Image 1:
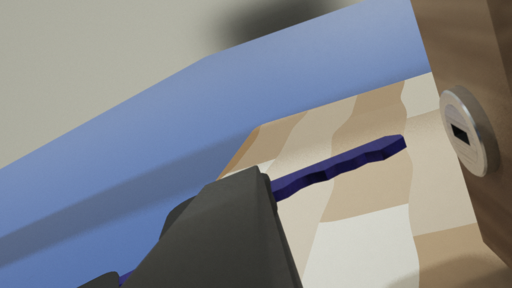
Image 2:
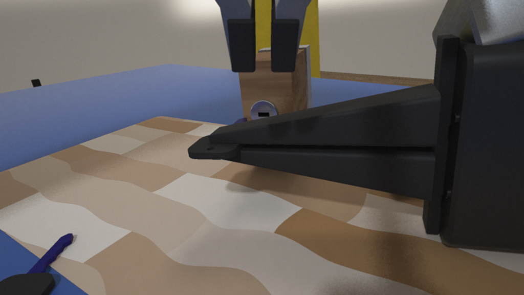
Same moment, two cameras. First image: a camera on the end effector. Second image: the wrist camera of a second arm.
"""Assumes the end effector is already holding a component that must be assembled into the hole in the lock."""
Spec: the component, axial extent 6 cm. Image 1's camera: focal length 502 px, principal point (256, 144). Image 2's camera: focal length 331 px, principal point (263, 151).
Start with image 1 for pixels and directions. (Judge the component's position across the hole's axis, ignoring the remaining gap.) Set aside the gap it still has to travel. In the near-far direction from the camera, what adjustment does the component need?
Move it nearer the camera.
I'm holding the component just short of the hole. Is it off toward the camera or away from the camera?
It's off away from the camera.
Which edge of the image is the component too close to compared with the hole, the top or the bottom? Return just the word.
top
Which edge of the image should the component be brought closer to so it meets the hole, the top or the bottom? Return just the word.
bottom
